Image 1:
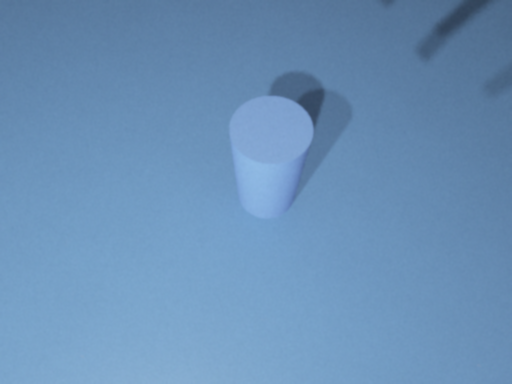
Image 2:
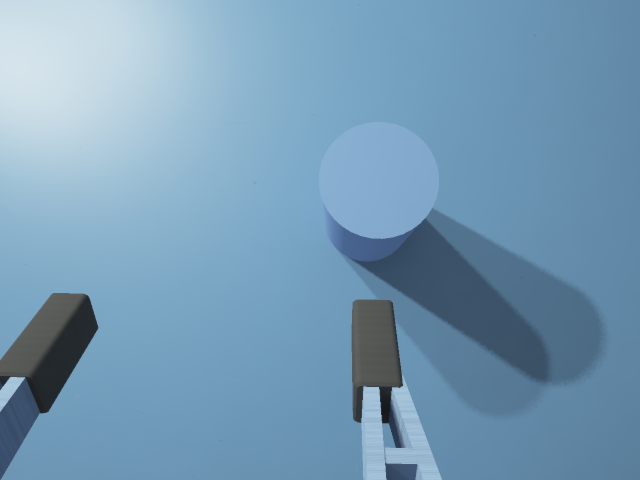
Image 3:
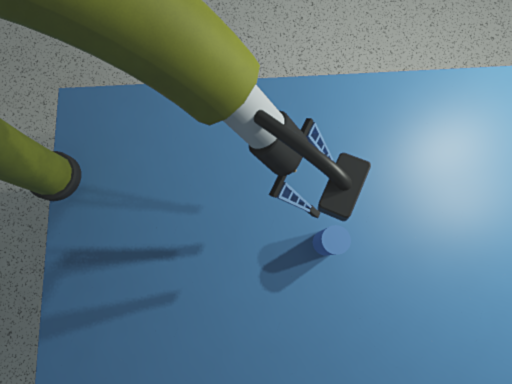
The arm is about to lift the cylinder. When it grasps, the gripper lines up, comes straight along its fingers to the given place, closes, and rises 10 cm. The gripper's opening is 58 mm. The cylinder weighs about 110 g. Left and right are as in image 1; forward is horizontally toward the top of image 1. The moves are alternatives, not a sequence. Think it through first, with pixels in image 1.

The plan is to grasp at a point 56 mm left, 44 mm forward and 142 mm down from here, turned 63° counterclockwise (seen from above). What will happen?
Open fingertips: [235, 159] and [307, 172]
Their height above the table: 9 mm
Way in: clear.
The fingers overlap it by 10 mm from their tips.
They meet a corner or a slope.
That's too steep for friction to hold.
Answer: It slips out as the fingers close.

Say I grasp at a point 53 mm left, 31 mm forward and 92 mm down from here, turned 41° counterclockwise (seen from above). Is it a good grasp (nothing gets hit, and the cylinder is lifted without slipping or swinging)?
Open fingertips: [240, 121] and [322, 166]
Their height above the table: 59 mm
Way in: clear.
The fingers overlap it by 25 mm from their tips.
Width at the pads: 42 mm
Once gripped, the pads press on it about 15° from head-on.
Weight: about 110 g
Center of mass: [268, 165]
The pads can hold that.
Answer: Yes

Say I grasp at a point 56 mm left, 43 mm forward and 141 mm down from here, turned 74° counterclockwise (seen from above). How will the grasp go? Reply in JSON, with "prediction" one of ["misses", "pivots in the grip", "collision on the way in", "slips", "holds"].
Open fingertips: [233, 164] and [307, 166]
Their height above the table: 10 mm
Way in: clear.
The fingers overlap it by 12 mm from their tips.
They meet a corner or a slope.
That's too steep for friction to hold.
Answer: {"prediction": "slips"}

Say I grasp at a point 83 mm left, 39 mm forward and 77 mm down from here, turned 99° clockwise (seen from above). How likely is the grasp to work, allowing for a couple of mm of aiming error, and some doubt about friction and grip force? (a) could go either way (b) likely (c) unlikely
Open fingertips: [176, 119] and [278, 111]
Their height above the table: 74 mm
Way in: a finger hits the cylinder at [284, 120].
Answer: c

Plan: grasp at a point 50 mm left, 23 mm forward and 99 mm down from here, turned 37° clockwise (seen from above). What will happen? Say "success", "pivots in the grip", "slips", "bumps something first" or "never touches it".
Open fingertips: [266, 200] and [298, 124]
Their height above the table: 52 mm
Way in: clear.
The fingers overlap it by 25 mm from their tips.
Width at the pads: 42 mm
Once gripped, the pads press on it about 15° from head-on.
Weight: about 110 g
Center of mass: [268, 165]
The pads can hold that.
Answer: success
